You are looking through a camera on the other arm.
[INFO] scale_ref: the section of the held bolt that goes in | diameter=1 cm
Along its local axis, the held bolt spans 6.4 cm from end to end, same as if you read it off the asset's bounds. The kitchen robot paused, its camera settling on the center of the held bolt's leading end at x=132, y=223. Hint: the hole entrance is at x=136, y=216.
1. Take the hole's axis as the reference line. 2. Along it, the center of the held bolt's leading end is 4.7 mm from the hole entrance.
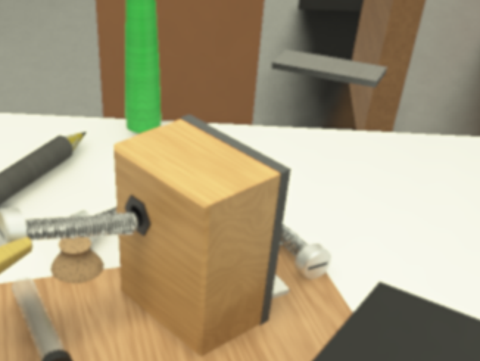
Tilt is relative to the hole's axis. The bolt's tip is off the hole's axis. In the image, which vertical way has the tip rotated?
Down
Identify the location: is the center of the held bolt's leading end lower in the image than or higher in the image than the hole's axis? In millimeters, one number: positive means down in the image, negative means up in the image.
2
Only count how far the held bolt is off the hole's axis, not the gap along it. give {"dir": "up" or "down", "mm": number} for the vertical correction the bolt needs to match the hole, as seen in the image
{"dir": "up", "mm": 2}
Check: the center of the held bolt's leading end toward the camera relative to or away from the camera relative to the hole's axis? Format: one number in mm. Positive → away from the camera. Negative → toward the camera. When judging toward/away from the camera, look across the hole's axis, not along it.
-2
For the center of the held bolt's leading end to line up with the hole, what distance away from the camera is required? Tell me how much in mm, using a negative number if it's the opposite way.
2
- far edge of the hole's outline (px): x=131, y=218
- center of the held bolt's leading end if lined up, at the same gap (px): x=128, y=219
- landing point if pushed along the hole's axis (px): x=140, y=219
